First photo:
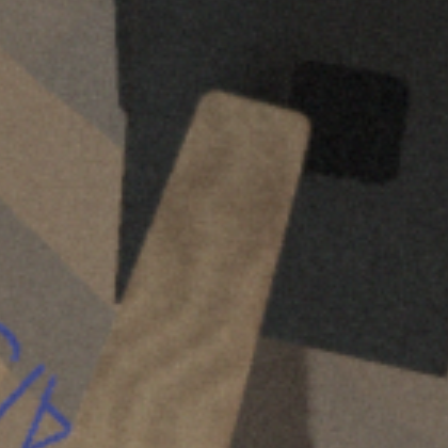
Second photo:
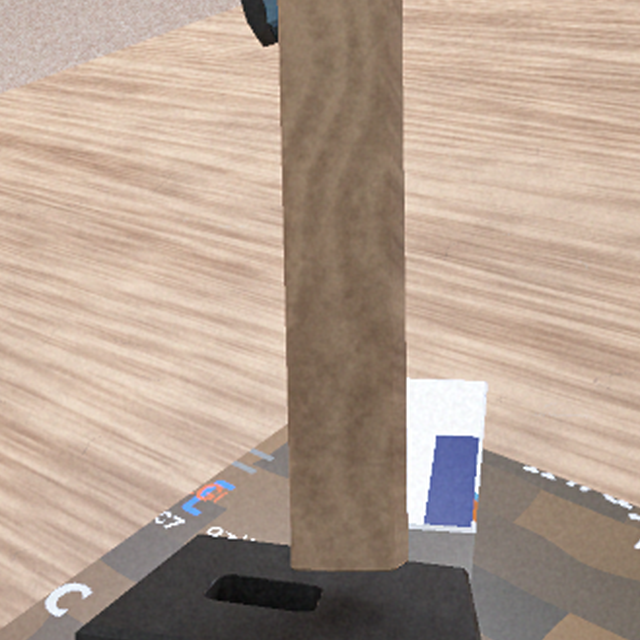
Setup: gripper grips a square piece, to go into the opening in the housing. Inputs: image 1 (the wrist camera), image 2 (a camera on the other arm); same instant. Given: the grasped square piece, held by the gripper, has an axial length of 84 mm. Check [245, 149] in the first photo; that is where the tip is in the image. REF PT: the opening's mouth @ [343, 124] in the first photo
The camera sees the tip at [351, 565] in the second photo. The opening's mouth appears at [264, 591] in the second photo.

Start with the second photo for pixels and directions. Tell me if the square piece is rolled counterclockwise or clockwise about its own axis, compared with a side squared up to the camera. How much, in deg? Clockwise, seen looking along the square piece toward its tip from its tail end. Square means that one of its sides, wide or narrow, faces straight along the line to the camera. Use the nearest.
Clockwise, 13.4 degrees
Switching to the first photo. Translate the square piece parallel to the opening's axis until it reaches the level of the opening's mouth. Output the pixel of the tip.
[254, 137]
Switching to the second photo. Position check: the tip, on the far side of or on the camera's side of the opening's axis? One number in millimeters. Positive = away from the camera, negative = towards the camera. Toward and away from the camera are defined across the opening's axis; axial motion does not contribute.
2
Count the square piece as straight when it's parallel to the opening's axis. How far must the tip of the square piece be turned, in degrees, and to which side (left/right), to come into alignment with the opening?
7.6 degrees, left
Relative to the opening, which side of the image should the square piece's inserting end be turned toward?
Left
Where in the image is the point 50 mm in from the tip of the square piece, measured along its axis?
[342, 62]
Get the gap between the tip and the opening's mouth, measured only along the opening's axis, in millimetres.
3 mm
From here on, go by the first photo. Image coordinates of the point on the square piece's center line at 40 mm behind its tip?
[165, 399]
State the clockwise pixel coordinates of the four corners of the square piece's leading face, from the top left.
[203, 86], [314, 116], [285, 211], [179, 181]
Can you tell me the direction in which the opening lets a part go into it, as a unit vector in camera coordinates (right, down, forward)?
[0.39, -0.44, 0.81]
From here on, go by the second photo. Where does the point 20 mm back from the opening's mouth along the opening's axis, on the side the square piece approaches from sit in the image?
[284, 396]
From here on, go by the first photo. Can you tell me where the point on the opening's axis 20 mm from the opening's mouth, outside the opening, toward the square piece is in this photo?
[289, 205]
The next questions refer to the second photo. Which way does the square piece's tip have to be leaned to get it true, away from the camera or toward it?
Away
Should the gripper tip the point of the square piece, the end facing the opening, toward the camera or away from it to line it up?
Away from it
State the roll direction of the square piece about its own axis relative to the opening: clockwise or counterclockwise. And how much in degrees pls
Clockwise, 9.4 degrees
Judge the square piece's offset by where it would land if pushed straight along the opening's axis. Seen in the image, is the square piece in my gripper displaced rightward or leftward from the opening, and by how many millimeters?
Rightward, 9 mm
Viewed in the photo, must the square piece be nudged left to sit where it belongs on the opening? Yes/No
Yes
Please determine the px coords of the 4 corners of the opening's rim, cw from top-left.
[222, 572], [323, 586], [312, 613], [199, 597]
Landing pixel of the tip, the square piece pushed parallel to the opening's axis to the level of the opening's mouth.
[347, 595]
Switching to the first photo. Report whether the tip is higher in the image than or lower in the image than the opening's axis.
Lower
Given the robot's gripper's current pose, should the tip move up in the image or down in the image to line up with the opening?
Up
